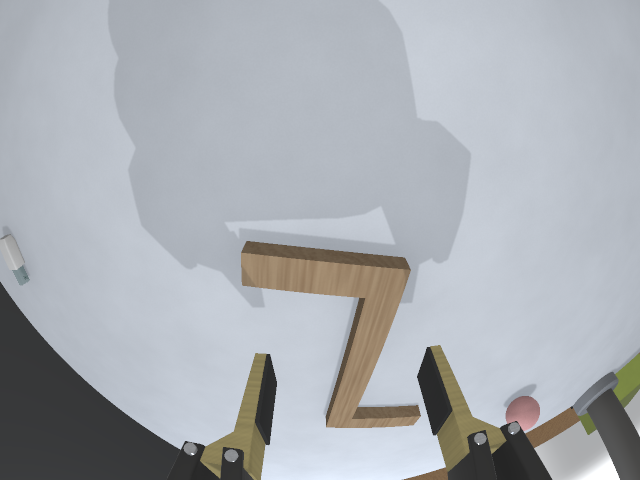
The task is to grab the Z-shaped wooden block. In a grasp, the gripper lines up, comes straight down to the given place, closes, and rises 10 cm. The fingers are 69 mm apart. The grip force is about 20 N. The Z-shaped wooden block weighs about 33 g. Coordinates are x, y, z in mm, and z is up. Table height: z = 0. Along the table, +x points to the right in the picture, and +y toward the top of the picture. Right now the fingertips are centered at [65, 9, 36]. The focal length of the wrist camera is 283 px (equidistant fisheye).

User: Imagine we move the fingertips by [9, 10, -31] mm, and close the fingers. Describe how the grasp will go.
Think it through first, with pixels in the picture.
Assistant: Open fingertips: [296, 310] and [425, 304]
Their height above the table: 5 mm
Way in: clear.
The fingers overlap it by 7 mm from their tips.
Width at the pads: 19 mm
Once gripped, the pads press on it head-on.
Weight: about 33 g
Center of mass: [356, 367], 50 mm horizontally from the middle of where it's gripped
The pads can hold that.
Answer: It's held firmly, and lifts cleanly.

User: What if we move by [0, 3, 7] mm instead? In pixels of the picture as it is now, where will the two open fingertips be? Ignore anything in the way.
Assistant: [271, 377] and [426, 370]

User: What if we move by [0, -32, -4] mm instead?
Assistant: [281, 397] and [406, 391]

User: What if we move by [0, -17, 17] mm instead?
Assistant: [274, 417] and [420, 409]
